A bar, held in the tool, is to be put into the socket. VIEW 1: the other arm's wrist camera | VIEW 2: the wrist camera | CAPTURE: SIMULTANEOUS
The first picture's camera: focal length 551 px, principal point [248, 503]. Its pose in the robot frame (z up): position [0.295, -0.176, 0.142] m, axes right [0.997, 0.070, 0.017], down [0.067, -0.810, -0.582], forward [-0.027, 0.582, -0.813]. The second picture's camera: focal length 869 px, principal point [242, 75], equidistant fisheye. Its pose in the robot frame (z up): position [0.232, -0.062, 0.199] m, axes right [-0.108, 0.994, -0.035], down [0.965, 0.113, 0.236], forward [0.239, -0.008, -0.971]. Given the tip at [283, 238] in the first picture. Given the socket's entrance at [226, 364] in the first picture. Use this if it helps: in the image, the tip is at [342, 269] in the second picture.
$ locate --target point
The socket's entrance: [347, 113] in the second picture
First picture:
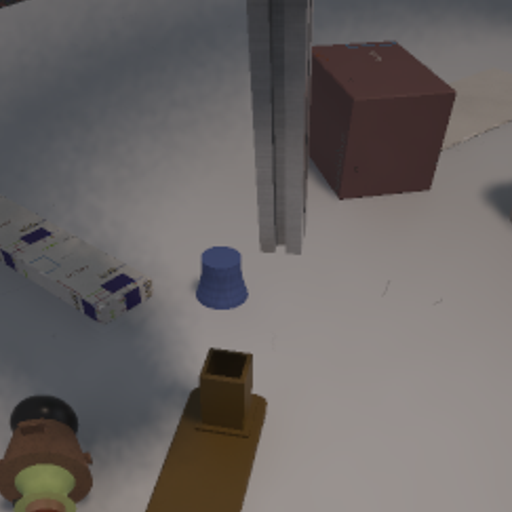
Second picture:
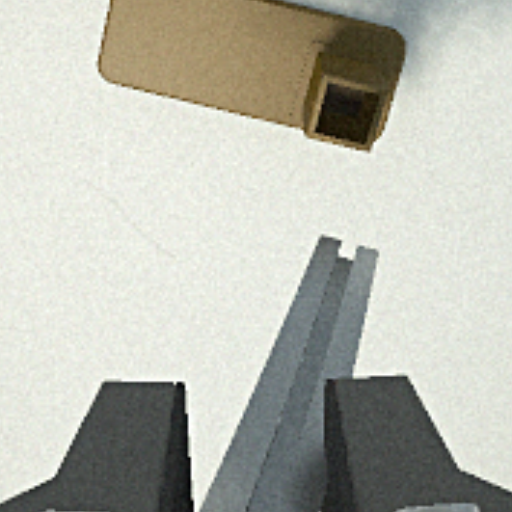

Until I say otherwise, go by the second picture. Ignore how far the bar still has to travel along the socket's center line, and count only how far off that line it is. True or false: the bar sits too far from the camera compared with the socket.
True
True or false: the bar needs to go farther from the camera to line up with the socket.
False
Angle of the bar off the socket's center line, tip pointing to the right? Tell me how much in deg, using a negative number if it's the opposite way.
9
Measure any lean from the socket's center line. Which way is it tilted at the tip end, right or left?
right
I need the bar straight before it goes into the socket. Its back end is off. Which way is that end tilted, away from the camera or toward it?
Toward the camera.
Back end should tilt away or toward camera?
away
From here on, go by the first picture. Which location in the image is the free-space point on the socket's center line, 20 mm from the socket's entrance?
[225, 308]
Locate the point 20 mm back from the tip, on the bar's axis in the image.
[282, 159]
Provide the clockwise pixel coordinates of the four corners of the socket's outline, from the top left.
[213, 350], [247, 355], [240, 378], [204, 373]
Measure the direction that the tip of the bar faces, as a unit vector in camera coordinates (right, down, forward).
[0.07, 0.42, 0.91]
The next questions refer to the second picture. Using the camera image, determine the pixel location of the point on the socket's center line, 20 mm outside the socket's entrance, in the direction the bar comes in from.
[355, 144]
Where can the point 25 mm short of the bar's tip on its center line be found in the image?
[322, 333]
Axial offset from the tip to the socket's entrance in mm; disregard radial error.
42.1 mm
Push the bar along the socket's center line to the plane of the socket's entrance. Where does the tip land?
[327, 180]
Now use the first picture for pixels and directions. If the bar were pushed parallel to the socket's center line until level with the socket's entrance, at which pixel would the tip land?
[274, 371]
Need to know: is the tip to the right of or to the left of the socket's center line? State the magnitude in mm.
Right, 14.8 mm
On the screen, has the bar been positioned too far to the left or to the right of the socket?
It has been positioned too far to the right.
